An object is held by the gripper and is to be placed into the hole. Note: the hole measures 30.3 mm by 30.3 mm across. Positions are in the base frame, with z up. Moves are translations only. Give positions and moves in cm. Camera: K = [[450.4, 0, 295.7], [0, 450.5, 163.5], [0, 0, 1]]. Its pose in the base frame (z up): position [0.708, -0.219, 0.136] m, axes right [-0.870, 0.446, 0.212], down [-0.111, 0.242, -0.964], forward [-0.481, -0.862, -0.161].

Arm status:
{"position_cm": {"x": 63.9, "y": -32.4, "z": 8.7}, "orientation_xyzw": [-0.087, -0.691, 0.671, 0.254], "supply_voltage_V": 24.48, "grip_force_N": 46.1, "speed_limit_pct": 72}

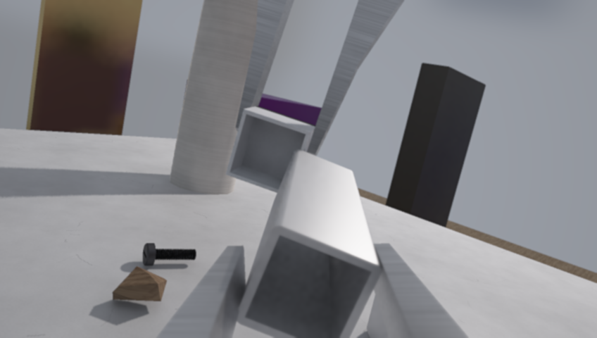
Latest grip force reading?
46.1 N
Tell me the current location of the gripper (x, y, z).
{"x": 63.9, "y": -32.4, "z": 8.7}
